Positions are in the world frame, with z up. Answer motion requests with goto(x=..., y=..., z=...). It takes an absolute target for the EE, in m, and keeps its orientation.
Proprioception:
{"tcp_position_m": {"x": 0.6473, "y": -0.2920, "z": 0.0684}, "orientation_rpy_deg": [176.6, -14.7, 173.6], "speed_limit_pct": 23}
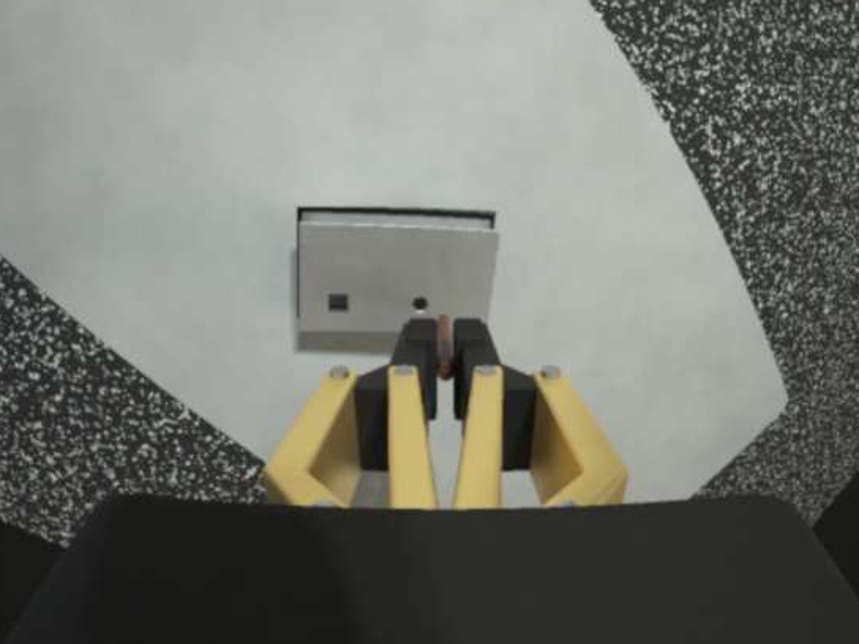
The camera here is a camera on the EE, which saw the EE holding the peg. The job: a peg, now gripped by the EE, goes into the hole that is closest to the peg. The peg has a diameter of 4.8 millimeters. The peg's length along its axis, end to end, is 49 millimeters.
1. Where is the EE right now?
{"x": 0.6473, "y": -0.2920, "z": 0.0684}

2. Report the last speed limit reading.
23%
